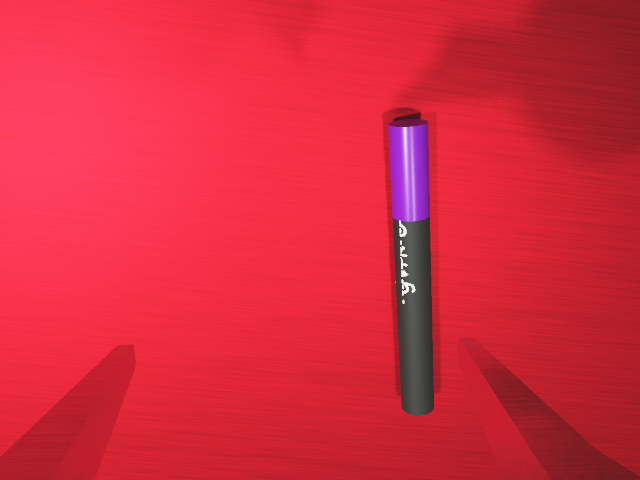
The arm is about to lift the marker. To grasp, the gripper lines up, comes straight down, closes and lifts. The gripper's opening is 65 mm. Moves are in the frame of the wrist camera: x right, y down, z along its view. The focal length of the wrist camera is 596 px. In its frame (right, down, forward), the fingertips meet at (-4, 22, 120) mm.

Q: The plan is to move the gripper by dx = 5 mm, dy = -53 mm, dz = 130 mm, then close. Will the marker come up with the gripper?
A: No.

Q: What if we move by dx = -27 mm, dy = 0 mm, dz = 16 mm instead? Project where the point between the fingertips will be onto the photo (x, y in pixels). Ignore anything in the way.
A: (184, 337)

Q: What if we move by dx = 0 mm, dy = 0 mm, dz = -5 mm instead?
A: (296, 355)

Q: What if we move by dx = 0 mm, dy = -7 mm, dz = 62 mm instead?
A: (305, 288)

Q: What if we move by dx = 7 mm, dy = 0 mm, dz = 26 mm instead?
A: (328, 330)

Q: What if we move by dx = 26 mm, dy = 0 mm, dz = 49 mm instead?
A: (397, 318)

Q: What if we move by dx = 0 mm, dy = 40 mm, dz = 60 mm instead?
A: (305, 445)

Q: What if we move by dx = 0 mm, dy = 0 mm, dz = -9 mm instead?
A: (296, 359)

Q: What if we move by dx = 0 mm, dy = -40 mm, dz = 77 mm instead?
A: (306, 187)
